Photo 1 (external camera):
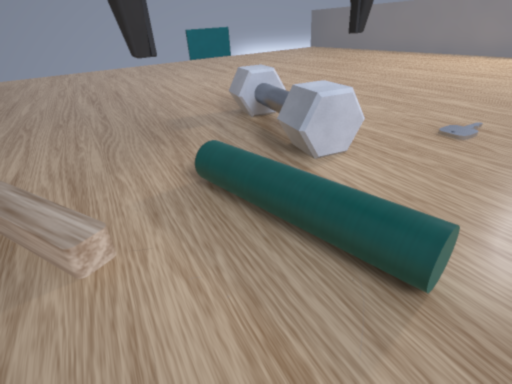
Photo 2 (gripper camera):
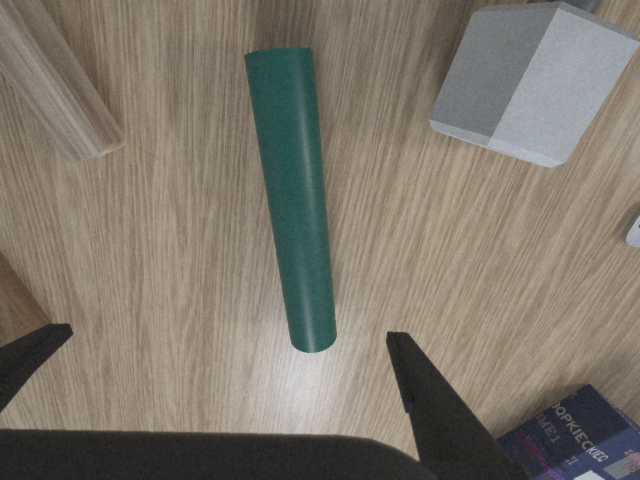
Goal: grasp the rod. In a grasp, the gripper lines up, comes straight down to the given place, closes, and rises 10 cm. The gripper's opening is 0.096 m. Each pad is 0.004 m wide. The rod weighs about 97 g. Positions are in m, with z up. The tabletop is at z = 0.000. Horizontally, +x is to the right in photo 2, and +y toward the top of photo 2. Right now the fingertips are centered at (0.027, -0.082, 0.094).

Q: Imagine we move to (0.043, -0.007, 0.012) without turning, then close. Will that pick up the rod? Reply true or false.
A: true

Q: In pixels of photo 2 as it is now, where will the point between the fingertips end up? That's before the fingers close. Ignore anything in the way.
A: (294, 75)
